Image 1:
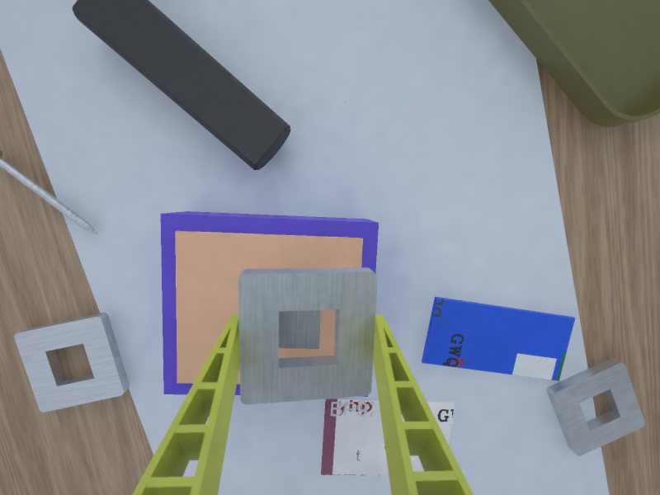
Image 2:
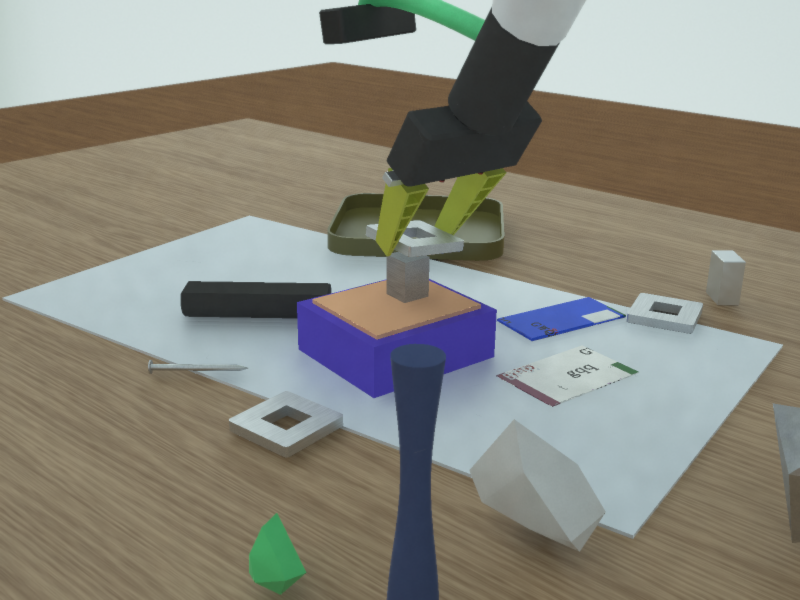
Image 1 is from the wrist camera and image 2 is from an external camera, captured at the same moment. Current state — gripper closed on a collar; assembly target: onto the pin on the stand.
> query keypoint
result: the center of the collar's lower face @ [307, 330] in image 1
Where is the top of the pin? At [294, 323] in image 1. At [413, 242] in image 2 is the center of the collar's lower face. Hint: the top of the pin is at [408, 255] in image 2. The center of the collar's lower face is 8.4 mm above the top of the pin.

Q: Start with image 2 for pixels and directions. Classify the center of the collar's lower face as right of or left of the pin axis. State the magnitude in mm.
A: Right, 4 mm
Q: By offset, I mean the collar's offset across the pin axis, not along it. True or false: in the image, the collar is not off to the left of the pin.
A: True
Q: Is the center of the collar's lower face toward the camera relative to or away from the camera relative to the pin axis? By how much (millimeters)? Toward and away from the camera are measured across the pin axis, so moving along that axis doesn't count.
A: Away, 4 mm
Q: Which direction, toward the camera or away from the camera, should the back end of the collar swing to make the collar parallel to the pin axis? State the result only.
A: Toward
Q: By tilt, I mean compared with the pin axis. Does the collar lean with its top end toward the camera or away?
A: away
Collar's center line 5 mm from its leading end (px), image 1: [308, 336]
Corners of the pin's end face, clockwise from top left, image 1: [268, 297], [321, 299], [319, 349], [267, 348]
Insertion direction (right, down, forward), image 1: [-0.06, -0.13, 0.99]
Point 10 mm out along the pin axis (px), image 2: [408, 242]
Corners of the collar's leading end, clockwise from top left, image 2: [364, 235], [418, 229], [464, 250], [409, 257]
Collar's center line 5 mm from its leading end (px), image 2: [414, 236]
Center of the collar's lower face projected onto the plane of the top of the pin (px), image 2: [413, 254]
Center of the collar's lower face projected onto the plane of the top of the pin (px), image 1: [307, 323]
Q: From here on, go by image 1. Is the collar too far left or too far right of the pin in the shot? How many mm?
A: Right, 5 mm
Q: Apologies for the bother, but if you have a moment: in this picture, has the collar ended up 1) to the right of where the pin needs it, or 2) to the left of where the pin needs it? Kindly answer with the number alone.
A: 1
